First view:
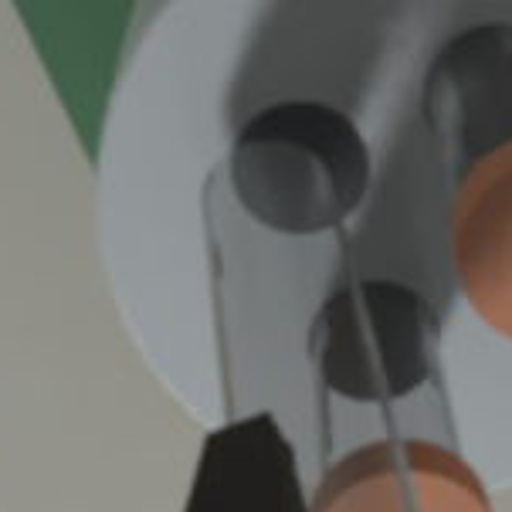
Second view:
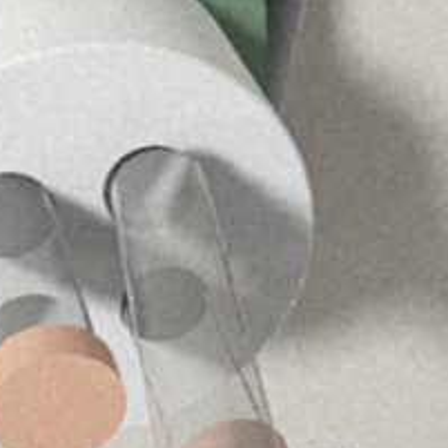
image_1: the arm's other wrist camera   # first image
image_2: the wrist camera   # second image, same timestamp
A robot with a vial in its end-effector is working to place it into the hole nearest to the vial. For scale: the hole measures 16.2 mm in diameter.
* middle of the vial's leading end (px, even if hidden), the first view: [267, 199]
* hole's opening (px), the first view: [300, 168]
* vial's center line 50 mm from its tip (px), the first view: [311, 433]
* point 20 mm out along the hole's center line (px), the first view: [304, 229]
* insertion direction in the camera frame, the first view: [-0.06, -0.44, 0.90]
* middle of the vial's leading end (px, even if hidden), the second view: [159, 187]
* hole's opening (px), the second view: [151, 189]
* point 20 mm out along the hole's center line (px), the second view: [179, 253]
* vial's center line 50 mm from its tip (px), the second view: [204, 393]
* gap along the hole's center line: 7 mm
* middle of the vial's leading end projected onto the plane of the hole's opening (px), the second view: [149, 167]
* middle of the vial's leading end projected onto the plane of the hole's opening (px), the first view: [267, 179]
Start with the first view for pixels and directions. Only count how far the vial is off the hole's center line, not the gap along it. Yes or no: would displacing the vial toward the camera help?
Yes
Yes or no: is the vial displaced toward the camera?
No
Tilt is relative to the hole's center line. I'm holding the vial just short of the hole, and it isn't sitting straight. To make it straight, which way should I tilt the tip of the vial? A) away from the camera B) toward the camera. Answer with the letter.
A
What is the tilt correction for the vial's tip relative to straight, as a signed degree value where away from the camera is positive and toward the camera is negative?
+5.3°
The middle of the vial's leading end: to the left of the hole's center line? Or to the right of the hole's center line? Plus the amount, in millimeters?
left, 4 mm
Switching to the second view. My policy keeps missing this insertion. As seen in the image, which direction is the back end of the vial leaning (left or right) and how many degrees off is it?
Left, 6.6 degrees
